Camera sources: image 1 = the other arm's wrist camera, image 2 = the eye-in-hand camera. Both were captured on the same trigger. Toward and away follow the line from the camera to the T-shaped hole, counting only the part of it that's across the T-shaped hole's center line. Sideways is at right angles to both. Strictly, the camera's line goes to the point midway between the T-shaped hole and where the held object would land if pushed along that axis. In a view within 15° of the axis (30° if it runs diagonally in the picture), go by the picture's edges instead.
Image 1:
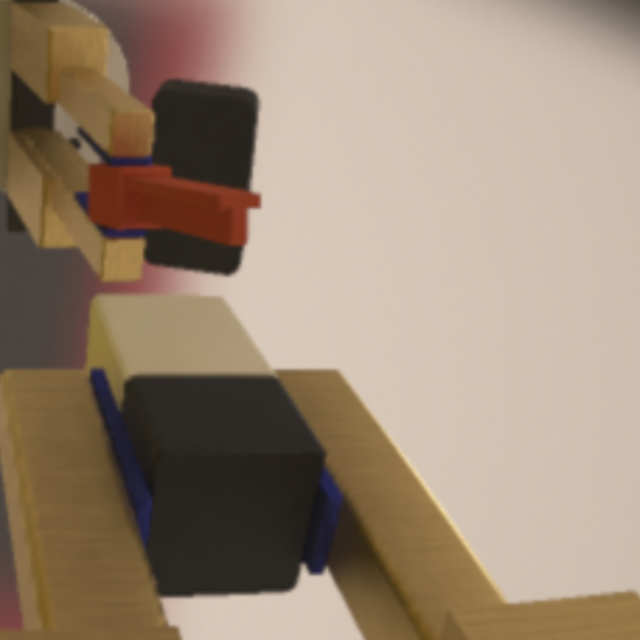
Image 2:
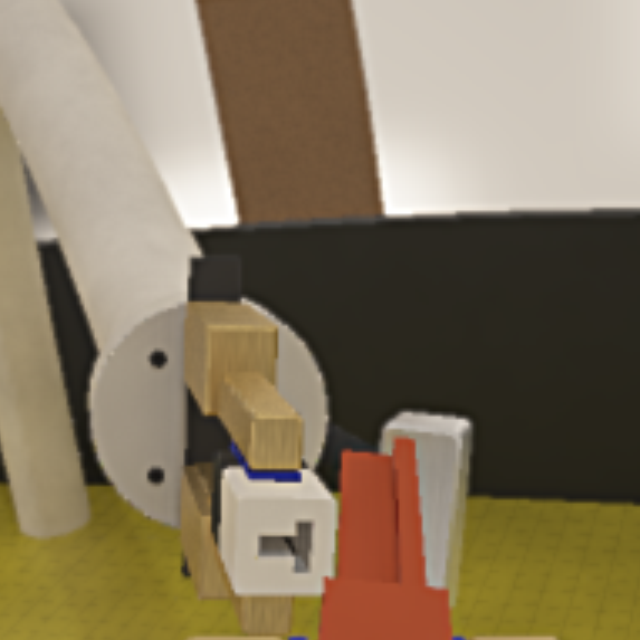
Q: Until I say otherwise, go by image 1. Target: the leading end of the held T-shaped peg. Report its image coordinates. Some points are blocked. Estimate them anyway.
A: (240, 219)
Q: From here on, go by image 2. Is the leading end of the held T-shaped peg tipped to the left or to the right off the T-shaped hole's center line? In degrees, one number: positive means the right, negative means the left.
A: 11
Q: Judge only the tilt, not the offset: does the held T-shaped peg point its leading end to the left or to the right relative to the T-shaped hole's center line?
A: Right
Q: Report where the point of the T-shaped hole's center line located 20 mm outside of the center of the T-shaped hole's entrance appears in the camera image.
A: (303, 580)
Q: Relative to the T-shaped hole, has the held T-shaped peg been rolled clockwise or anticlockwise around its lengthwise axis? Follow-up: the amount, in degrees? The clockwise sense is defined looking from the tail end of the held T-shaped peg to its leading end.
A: 0°
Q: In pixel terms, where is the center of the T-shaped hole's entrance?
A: (285, 547)
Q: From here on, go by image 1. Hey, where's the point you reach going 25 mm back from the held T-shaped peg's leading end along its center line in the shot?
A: (180, 206)
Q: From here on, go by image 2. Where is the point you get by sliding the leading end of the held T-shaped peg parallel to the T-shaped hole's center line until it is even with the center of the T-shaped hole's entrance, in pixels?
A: (302, 393)
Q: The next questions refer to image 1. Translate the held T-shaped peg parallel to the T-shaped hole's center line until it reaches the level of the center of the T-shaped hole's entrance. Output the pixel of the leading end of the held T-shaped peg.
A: (350, 347)
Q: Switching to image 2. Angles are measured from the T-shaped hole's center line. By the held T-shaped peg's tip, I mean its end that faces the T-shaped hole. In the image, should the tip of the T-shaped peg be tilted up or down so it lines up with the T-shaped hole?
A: down
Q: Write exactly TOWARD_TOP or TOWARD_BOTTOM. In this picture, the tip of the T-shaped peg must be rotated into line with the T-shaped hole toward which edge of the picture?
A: TOWARD_BOTTOM
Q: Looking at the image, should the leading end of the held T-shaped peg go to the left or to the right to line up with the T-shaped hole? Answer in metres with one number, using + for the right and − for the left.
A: -0.002
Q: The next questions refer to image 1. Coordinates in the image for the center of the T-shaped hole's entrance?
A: (154, 359)
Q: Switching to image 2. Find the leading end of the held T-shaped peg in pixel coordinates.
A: (376, 465)
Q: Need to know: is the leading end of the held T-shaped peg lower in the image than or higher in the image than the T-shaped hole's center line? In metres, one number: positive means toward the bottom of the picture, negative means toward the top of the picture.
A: -0.030
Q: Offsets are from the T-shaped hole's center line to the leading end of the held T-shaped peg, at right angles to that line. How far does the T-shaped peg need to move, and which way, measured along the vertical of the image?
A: 30 mm toward the bottom
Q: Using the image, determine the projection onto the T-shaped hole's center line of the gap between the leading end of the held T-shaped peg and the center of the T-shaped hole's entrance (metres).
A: 0.058 m
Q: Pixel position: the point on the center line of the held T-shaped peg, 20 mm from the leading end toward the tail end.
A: (377, 535)
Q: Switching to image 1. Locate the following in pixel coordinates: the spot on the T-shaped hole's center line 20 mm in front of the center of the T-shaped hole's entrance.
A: (127, 303)
